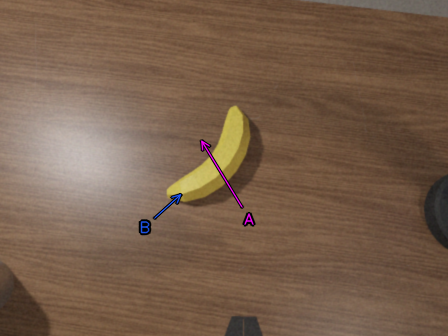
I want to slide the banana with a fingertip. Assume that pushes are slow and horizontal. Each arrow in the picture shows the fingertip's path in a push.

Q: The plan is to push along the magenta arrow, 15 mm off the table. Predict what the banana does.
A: It slides, and turns clockwise by about 40° (seen from above).
